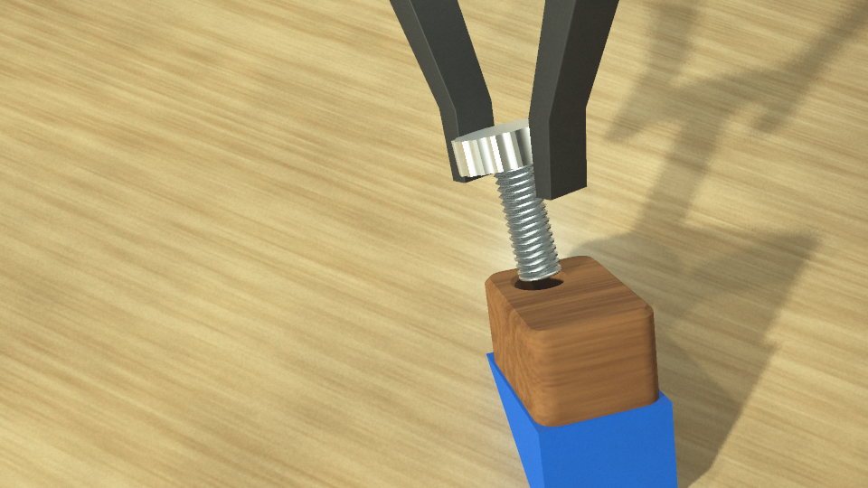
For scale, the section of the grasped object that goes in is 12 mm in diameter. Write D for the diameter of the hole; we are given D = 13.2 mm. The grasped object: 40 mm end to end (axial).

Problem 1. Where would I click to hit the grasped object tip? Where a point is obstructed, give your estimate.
(540, 274)
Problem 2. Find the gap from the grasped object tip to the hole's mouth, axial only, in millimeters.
1.1
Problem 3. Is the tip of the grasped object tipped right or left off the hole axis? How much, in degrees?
7° right
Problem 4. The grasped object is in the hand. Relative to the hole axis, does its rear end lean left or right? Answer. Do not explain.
left
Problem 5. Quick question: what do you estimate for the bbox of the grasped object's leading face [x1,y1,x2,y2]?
[519, 267, 561, 281]
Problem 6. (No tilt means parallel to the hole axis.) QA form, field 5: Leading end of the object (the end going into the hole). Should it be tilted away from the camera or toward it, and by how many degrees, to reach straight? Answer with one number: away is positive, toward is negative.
7°
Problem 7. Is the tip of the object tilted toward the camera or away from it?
toward
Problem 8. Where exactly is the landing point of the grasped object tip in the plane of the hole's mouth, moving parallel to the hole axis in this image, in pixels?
(540, 278)
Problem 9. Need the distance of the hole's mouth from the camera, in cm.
26.6 cm
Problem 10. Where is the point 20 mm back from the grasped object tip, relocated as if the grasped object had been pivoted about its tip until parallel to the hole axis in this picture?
(532, 203)
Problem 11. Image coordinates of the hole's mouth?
(538, 279)
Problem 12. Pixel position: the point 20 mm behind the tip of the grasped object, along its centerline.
(523, 202)
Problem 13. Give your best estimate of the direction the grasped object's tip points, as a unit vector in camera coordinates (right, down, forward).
[0.25, 0.95, 0.19]
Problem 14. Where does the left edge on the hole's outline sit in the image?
(514, 281)
